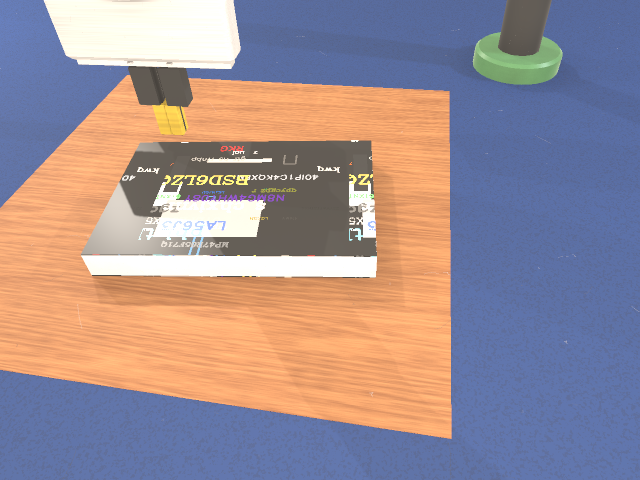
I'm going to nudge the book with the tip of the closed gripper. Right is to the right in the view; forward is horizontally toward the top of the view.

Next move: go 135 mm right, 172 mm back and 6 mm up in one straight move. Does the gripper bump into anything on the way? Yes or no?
Yes
